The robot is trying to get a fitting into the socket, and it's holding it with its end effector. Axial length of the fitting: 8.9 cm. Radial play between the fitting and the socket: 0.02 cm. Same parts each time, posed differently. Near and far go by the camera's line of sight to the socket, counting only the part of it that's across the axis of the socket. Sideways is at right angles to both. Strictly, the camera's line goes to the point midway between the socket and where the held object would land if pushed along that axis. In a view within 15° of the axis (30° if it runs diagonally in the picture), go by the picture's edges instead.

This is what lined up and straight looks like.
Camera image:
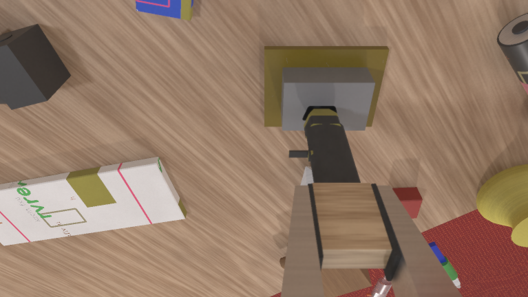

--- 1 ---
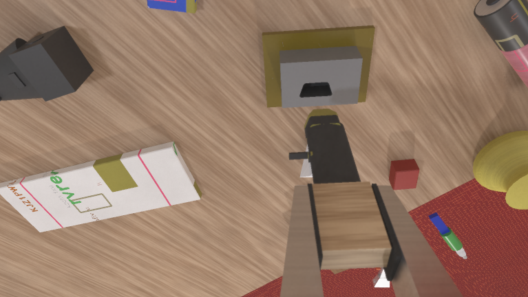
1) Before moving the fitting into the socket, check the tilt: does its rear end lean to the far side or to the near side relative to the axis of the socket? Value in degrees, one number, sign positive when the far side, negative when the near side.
0

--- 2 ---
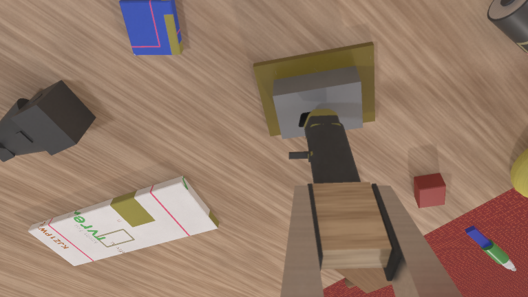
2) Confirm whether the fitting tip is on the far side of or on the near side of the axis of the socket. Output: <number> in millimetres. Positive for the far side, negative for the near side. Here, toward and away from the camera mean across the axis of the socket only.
-5
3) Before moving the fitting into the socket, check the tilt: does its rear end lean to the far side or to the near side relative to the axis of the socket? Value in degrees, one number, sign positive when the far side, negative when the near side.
0

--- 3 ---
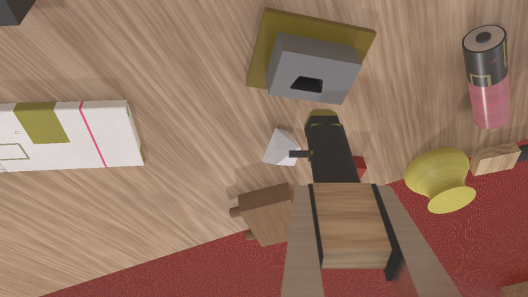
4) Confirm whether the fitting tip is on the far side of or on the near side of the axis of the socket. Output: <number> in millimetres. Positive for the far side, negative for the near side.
4
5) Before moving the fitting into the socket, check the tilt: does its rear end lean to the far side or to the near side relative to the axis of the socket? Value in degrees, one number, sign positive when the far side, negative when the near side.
-11

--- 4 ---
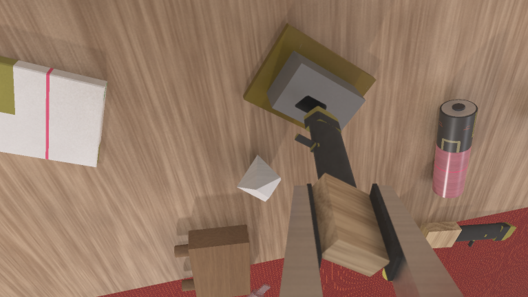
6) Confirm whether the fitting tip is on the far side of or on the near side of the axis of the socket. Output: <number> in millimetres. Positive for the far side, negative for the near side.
0

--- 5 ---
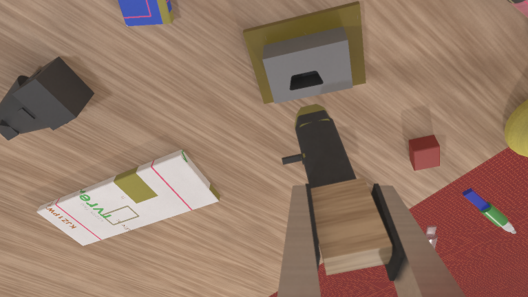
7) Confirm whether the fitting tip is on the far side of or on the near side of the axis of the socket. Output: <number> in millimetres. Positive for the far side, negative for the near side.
5

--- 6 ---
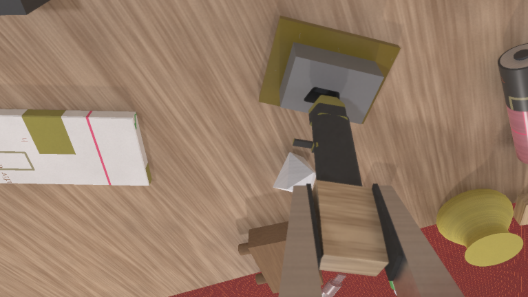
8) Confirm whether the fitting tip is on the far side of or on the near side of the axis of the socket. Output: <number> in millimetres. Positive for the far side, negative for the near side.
2
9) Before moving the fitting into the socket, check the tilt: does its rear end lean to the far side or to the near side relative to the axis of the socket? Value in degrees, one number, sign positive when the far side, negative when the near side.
6
